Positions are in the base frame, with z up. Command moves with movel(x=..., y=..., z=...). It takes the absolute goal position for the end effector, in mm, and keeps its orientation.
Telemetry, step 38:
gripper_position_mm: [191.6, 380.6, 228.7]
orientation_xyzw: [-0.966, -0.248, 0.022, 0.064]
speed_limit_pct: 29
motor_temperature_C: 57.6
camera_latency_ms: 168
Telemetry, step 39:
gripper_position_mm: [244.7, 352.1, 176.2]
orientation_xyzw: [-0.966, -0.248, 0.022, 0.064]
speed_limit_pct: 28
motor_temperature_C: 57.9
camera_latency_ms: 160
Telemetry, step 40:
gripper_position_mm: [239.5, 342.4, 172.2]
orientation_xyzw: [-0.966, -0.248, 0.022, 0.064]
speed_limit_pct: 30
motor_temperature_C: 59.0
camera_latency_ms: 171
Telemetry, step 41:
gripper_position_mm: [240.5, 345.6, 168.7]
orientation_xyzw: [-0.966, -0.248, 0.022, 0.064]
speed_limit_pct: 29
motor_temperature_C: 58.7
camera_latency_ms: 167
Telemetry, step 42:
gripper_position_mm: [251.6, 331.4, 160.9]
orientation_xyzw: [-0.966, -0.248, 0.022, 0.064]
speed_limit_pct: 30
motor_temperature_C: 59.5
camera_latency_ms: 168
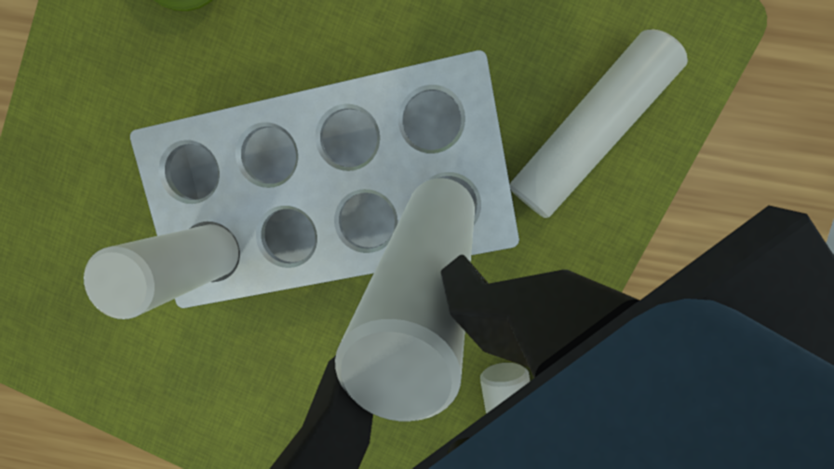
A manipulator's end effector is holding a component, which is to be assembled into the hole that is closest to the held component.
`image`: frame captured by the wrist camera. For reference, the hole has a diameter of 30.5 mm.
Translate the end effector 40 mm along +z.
movel(x=251.6, y=331.4, z=200.9)
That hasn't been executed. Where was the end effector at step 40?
[239.5, 342.4, 172.2]
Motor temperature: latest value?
59.5 C
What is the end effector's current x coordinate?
251.6
